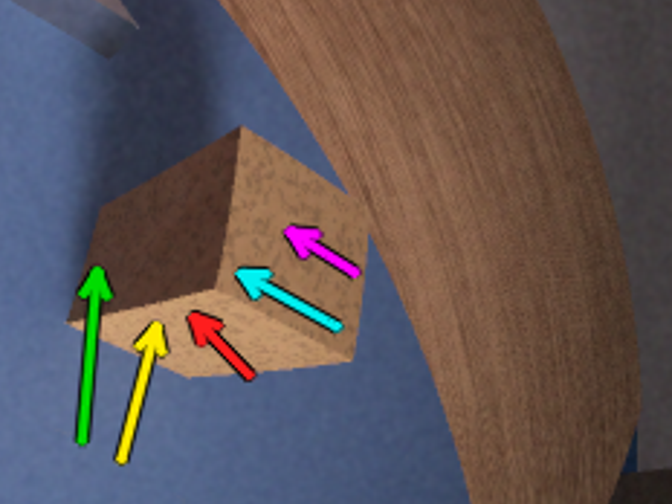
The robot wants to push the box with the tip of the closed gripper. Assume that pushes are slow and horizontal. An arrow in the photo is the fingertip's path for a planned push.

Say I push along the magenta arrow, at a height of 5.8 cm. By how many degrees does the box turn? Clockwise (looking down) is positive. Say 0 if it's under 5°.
-20
